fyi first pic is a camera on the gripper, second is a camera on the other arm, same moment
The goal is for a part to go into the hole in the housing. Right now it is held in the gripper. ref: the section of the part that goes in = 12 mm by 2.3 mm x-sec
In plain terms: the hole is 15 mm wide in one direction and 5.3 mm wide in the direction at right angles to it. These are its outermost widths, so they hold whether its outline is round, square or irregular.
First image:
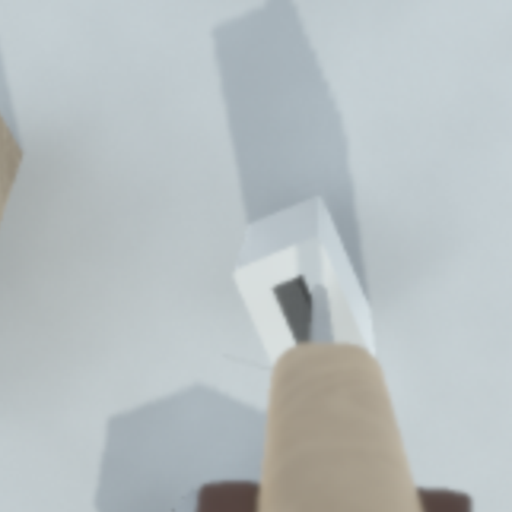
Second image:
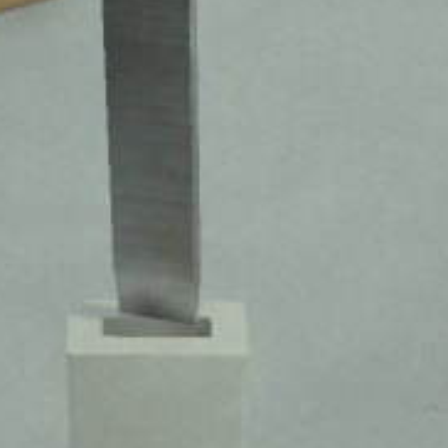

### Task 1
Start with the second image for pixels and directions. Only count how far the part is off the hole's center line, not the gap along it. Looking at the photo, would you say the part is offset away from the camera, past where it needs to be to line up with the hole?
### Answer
Yes
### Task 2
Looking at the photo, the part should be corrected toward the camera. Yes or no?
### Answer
Yes
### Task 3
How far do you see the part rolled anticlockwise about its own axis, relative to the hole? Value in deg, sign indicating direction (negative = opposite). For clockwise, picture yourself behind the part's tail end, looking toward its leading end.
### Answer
-25
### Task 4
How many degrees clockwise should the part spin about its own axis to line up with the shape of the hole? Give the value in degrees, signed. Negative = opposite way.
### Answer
-25
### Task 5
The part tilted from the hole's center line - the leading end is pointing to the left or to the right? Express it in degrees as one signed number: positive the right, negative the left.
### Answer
3
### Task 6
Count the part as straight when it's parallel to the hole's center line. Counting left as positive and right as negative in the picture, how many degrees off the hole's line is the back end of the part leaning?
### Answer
3°
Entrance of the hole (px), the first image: [305, 323]
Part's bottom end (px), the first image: [317, 320]
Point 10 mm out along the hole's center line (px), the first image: [304, 338]
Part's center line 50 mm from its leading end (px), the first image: [322, 383]
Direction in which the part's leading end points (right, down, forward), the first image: [-0.02, -0.17, 0.99]
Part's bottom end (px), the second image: [158, 316]
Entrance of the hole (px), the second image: [156, 327]
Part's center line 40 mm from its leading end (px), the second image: [149, 37]
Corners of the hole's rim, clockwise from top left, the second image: [102, 317], [210, 317], [212, 337], [102, 336]
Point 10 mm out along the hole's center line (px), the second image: [158, 262]
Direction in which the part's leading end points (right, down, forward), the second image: [0.06, 0.88, 0.47]
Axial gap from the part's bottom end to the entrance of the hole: 0 mm
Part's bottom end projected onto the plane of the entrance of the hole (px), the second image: [158, 319]
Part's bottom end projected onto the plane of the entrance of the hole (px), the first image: [317, 320]
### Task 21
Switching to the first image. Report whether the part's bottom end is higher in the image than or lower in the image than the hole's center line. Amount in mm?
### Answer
Higher, 1 mm
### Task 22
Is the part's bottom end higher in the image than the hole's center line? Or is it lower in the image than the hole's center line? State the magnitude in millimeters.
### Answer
Higher, 1 mm
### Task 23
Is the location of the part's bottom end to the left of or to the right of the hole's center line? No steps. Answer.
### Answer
Right
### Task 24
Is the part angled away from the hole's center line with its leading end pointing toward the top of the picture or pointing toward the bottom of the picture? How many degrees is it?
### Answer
Down, 3 degrees
